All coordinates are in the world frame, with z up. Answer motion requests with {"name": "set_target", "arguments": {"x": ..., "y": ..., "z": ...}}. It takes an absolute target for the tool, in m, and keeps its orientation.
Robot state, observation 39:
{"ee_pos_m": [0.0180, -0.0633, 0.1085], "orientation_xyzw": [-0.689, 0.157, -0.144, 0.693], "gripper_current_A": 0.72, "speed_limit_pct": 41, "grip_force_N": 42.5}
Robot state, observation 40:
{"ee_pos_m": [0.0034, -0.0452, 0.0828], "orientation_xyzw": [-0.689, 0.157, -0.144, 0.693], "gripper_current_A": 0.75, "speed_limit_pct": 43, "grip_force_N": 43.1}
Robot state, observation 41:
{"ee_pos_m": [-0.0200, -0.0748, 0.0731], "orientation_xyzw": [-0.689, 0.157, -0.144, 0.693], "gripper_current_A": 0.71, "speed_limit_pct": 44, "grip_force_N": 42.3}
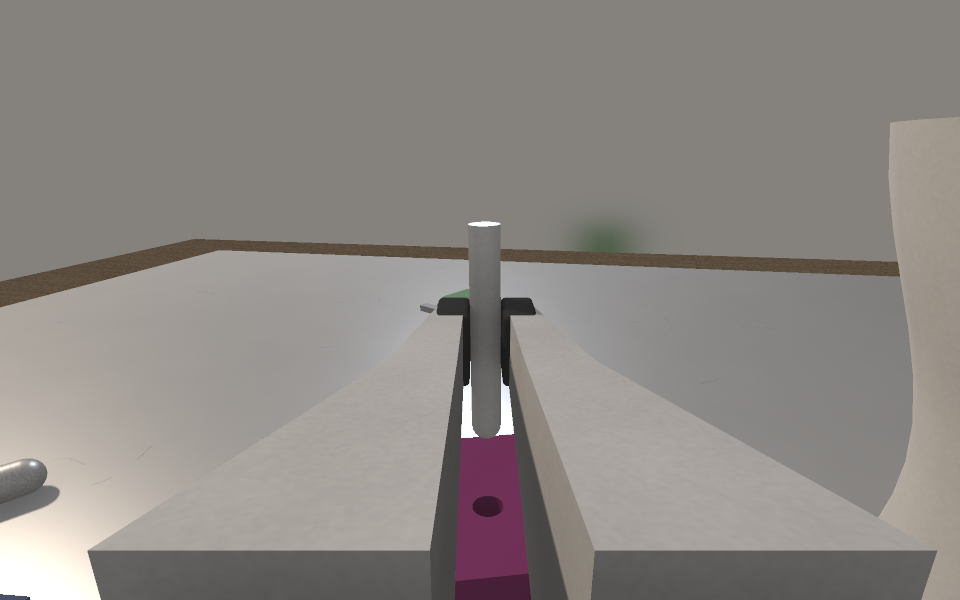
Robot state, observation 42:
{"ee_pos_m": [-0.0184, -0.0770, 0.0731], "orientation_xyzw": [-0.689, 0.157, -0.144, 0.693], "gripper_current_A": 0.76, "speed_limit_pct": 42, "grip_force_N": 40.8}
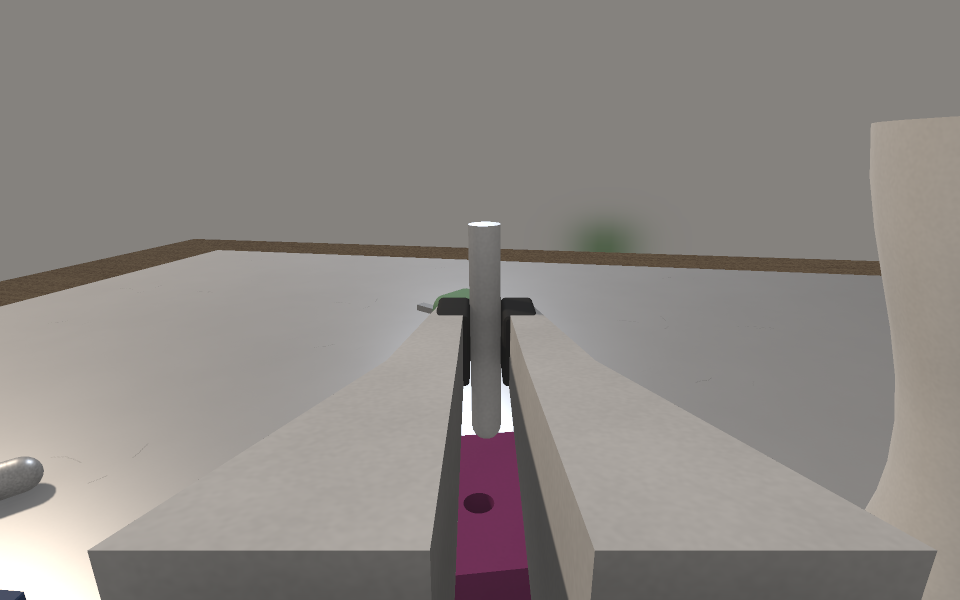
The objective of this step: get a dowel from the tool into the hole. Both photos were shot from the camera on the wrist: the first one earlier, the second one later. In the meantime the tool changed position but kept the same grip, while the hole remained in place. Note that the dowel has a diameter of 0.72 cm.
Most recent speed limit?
42%
